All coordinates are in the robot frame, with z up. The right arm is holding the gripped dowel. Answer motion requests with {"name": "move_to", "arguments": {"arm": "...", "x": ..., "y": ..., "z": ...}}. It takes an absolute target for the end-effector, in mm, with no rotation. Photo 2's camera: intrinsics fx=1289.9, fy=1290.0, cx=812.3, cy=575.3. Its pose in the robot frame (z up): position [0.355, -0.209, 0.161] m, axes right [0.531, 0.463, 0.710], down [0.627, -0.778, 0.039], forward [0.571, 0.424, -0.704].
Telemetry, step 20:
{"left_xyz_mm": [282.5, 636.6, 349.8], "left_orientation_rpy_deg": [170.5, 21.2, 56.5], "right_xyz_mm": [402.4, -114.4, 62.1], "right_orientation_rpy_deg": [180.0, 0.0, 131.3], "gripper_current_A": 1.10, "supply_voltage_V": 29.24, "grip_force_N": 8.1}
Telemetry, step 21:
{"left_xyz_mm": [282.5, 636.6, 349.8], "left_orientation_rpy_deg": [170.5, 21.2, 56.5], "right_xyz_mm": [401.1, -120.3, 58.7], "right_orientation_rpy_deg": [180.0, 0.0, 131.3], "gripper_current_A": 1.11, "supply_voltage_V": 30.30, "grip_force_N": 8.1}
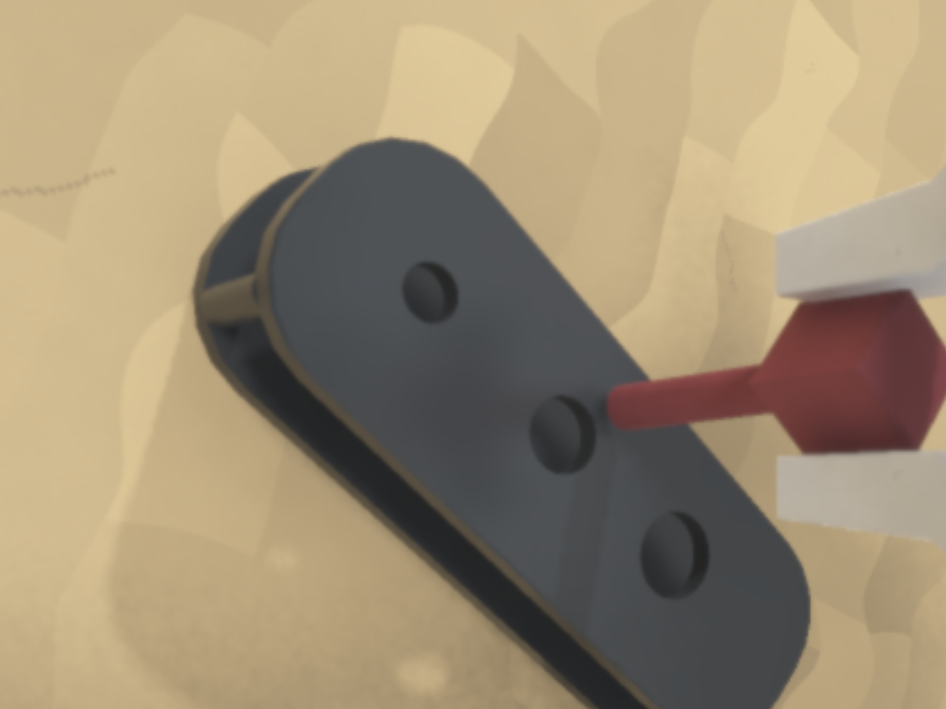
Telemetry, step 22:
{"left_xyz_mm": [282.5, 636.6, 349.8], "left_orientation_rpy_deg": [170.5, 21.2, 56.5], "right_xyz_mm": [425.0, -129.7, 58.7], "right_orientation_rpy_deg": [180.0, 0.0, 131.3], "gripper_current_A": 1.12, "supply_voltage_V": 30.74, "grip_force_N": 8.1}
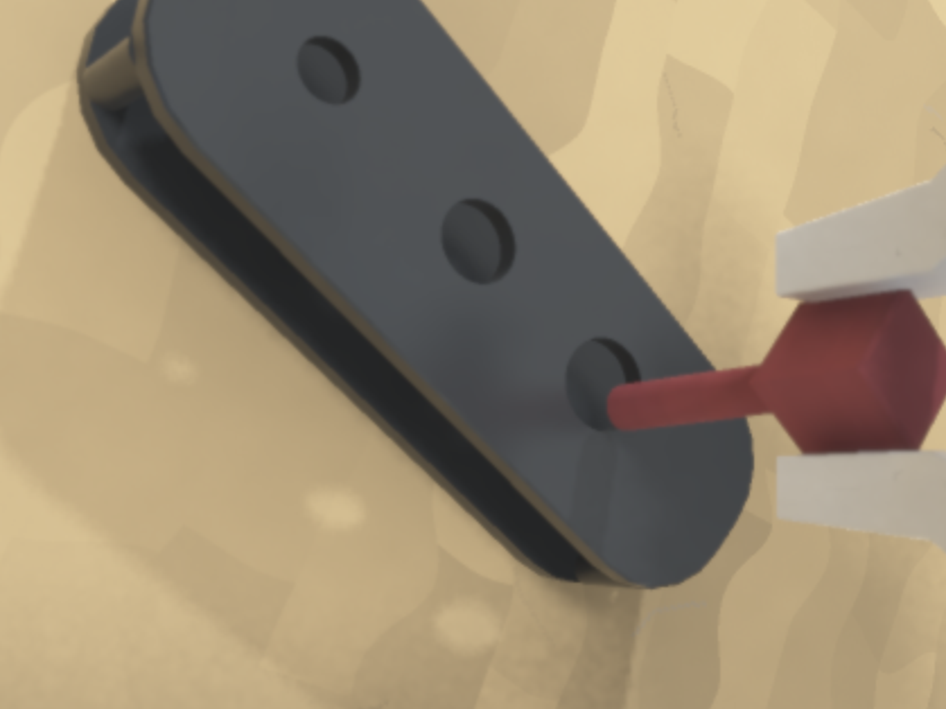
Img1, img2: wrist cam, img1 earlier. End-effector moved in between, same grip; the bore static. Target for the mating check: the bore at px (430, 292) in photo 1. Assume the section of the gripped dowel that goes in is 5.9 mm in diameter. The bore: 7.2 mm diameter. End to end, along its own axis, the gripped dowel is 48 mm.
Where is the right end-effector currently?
[425.0, -129.7, 58.7]
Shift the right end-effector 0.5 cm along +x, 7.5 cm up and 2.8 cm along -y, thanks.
{"name": "move_to", "arguments": {"arm": "right", "x": 430.0, "y": -157.7, "z": 133.7}}
